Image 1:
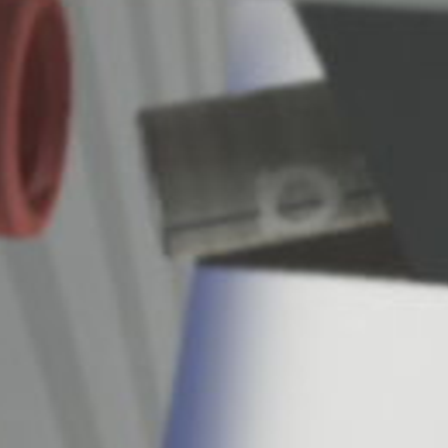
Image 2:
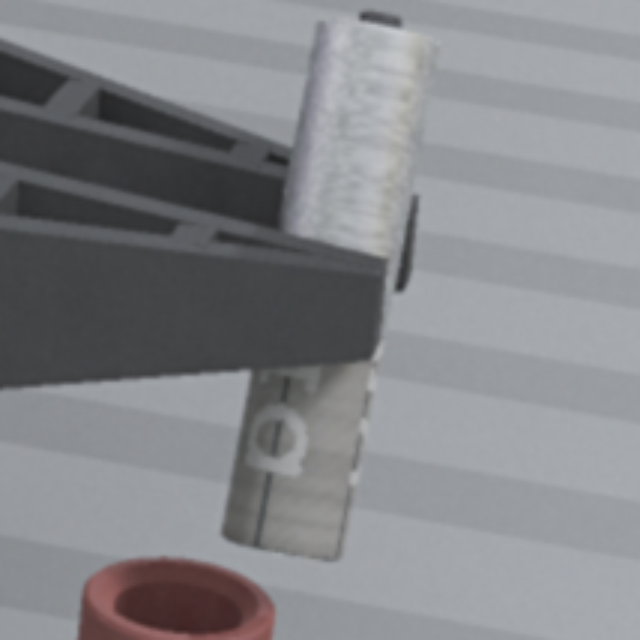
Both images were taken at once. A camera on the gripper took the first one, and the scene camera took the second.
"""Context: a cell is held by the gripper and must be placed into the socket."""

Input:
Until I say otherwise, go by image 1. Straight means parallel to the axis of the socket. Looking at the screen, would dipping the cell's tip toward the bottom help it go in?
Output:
No

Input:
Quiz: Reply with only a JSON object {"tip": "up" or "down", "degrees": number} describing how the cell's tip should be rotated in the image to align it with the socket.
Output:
{"tip": "up", "degrees": 15}

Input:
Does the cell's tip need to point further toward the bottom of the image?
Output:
No

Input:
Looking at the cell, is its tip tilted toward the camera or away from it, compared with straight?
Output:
toward

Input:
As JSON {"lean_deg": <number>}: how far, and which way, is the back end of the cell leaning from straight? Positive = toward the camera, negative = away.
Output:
{"lean_deg": -13}

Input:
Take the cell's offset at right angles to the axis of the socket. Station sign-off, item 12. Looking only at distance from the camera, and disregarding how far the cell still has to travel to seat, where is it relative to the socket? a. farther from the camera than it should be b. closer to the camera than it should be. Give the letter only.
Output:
a

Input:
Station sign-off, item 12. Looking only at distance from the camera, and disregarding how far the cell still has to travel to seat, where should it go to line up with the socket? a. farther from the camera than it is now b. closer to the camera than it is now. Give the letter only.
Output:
b

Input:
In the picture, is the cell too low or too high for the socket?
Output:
It's too low in the picture.
